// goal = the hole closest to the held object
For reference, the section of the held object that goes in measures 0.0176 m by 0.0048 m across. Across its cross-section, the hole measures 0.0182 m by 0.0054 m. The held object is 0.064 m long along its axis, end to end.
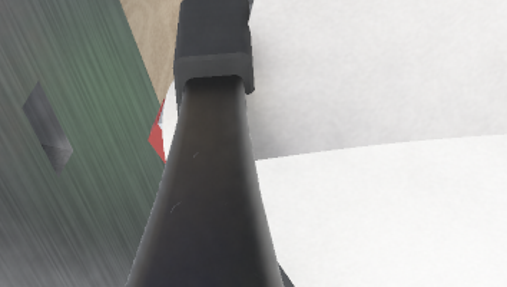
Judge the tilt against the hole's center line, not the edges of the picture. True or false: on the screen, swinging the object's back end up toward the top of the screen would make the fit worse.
True
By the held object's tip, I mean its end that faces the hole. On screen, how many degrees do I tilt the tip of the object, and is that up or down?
15°, up
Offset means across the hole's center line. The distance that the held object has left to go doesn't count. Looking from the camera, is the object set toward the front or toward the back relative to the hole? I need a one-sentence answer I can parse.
It is set toward the back.
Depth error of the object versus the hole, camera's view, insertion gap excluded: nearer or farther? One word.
farther
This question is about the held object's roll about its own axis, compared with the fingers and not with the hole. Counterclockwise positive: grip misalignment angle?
+25°
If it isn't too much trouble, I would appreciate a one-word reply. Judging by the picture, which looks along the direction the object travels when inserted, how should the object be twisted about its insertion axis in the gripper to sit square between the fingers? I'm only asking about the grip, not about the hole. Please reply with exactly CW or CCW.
CW
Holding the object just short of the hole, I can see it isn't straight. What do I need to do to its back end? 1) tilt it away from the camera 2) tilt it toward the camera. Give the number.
1
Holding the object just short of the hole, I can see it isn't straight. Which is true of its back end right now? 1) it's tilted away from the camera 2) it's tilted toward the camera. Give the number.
2
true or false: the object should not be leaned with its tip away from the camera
true
